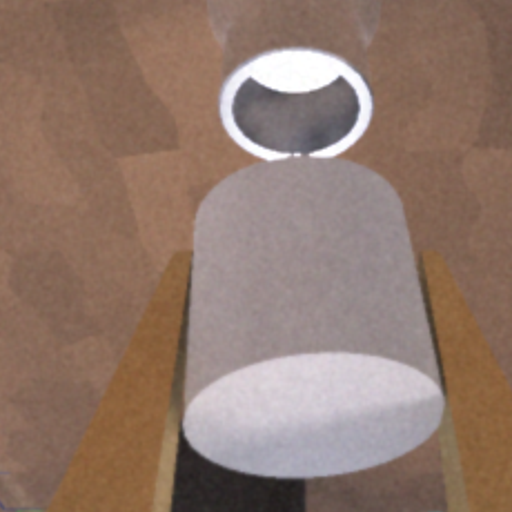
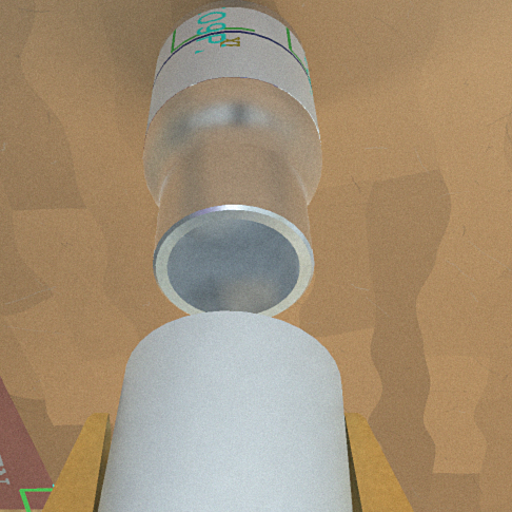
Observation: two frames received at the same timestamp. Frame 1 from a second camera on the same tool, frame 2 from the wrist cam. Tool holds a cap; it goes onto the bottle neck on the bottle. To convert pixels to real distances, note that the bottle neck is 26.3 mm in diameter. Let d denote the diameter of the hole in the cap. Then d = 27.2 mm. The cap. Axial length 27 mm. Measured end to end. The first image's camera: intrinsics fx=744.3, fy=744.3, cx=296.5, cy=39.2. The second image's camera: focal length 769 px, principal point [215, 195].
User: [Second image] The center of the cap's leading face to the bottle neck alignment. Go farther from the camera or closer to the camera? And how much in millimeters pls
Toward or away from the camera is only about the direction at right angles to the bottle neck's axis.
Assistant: 0.4 mm farther
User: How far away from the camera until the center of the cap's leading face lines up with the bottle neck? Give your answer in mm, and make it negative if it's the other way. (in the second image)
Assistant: 0.4
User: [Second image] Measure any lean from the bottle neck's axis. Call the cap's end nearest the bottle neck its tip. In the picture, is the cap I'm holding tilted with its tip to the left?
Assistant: No
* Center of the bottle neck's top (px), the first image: [296, 110]
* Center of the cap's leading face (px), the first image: [299, 225]
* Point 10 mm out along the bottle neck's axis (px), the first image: [296, 154]
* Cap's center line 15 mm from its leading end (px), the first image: [307, 321]
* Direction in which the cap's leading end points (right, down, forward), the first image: [-0.06, -0.62, 0.78]
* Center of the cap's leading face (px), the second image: [232, 385]
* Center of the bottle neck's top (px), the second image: [233, 270]
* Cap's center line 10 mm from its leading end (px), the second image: [229, 448]
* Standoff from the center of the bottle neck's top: 23.4 mm
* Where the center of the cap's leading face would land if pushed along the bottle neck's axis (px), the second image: [231, 268]
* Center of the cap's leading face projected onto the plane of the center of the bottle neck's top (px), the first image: [297, 112]
